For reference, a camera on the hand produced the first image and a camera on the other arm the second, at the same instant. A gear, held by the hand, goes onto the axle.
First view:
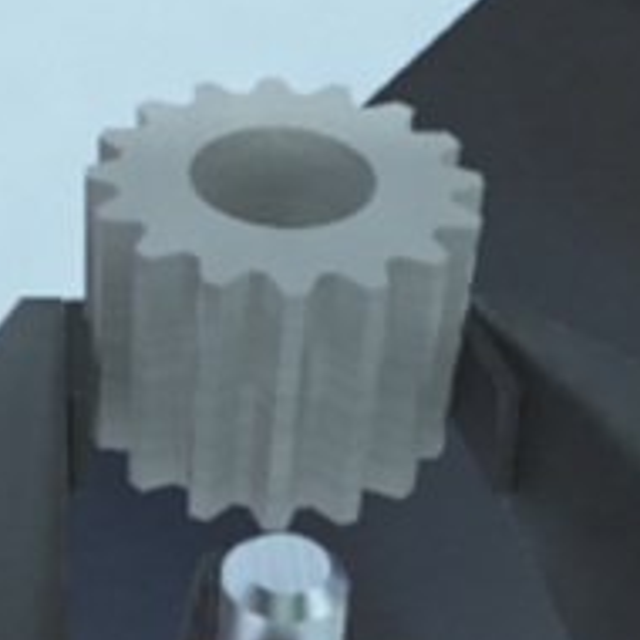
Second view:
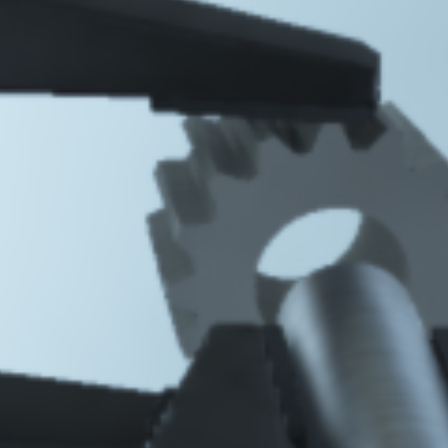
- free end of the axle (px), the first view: (285, 563)
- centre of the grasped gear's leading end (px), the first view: (263, 400)
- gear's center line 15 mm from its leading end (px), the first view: (278, 220)
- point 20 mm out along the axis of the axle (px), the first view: (305, 334)
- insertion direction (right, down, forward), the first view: [0.01, 0.87, 0.50]
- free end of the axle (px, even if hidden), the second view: (344, 320)
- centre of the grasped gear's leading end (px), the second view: (332, 284)
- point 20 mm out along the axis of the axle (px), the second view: (316, 229)
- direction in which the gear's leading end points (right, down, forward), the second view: [0.07, 0.31, -0.95]
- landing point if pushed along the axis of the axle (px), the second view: (354, 354)
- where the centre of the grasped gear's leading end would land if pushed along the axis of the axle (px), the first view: (251, 555)
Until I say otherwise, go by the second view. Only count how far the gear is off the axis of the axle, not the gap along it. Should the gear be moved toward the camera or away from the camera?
toward the camera
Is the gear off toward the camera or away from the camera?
away from the camera
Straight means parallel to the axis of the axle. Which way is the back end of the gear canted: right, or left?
It's canted left.
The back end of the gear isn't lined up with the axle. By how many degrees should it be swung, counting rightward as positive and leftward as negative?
+4°
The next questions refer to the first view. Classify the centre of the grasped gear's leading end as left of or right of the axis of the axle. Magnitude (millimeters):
left, 2.5 mm
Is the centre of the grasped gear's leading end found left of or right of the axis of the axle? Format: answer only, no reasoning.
left
